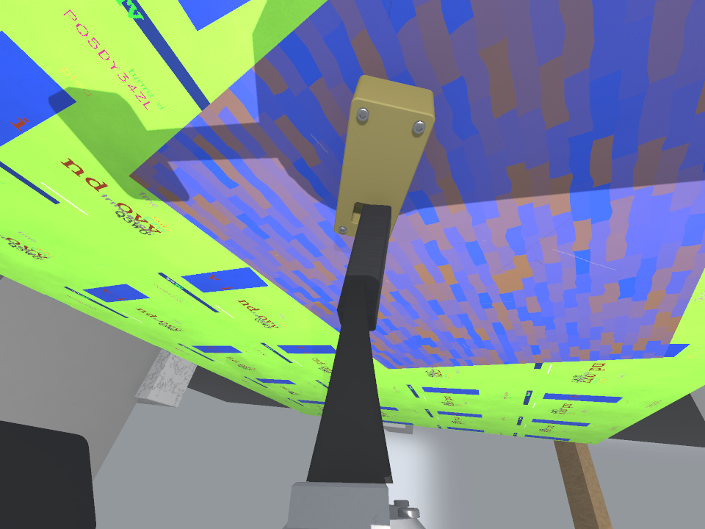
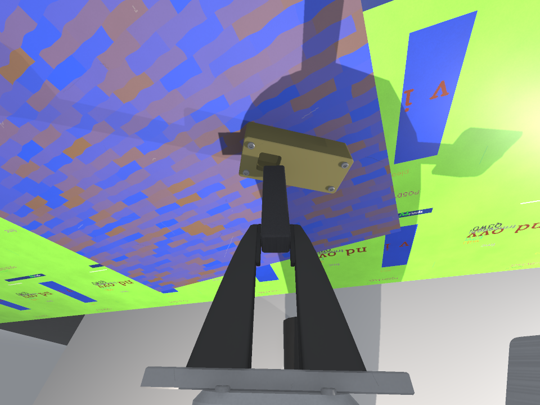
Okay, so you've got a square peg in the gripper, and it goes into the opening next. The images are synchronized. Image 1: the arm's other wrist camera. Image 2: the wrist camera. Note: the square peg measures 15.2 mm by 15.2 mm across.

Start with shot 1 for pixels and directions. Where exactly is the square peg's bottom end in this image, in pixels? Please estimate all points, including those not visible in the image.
(377, 214)
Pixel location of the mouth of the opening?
(366, 215)
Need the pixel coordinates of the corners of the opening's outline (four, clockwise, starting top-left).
(355, 201), (383, 208), (377, 228), (350, 222)
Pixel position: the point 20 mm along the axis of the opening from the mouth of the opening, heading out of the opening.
(362, 241)
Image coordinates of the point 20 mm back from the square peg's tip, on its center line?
(372, 241)
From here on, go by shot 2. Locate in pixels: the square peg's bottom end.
(274, 173)
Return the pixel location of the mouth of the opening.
(268, 163)
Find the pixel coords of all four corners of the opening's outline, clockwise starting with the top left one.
(259, 152), (281, 156), (276, 174), (255, 170)
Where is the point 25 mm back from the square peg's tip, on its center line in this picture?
(274, 195)
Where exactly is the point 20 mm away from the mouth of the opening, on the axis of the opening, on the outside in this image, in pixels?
(267, 180)
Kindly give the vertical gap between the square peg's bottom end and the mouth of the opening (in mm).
4
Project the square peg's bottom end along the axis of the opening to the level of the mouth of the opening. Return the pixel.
(274, 170)
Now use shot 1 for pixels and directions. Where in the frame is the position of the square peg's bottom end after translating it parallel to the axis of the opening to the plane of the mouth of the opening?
(377, 210)
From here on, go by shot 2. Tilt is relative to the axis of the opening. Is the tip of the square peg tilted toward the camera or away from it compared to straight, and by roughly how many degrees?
Away from the camera, 2°
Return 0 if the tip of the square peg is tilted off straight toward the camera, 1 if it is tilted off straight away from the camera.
1
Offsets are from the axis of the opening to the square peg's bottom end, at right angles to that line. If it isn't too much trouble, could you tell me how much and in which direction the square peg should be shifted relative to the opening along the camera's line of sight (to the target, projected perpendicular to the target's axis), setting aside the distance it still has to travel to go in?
6 mm toward the camera
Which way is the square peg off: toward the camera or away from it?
Away from the camera, 6 mm.
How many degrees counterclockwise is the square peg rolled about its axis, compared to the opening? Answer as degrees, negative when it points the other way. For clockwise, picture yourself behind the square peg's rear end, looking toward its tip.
+14
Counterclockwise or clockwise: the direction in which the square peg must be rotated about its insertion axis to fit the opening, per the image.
clockwise
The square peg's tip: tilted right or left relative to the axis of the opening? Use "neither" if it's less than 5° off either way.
neither
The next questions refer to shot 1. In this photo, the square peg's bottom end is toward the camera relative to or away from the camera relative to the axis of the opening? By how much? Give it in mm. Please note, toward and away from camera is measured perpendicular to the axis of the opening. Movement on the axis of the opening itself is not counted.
5 mm toward
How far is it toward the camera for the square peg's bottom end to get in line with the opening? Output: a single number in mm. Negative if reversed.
-5
